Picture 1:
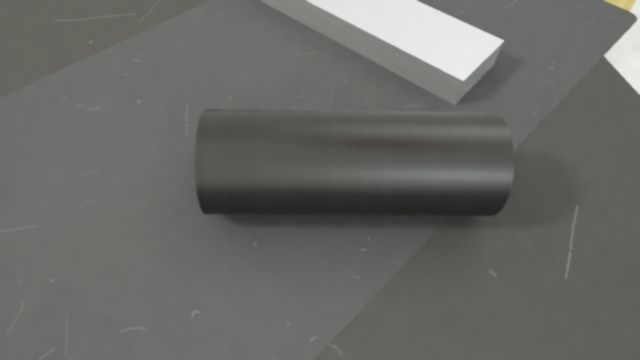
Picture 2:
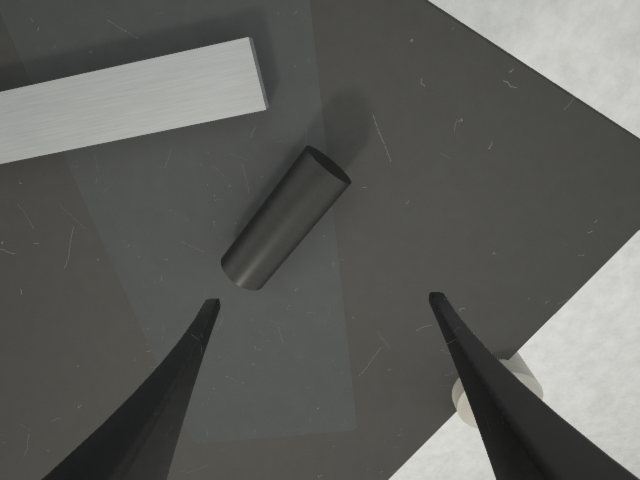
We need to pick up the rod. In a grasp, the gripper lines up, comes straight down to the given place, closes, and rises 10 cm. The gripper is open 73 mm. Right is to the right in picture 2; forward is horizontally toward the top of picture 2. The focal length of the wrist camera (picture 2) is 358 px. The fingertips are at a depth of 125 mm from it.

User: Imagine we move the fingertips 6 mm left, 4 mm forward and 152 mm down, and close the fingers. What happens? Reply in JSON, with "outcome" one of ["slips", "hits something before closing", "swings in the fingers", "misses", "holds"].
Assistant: {"outcome": "slips"}

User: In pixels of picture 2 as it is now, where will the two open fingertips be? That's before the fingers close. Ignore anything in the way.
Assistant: (261, 169) and (362, 166)

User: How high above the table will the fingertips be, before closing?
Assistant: 23 mm

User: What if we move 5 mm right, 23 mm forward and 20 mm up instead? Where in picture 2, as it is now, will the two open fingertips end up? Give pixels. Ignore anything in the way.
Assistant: (209, 278) and (478, 270)

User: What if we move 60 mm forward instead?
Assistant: (192, 126) and (459, 117)
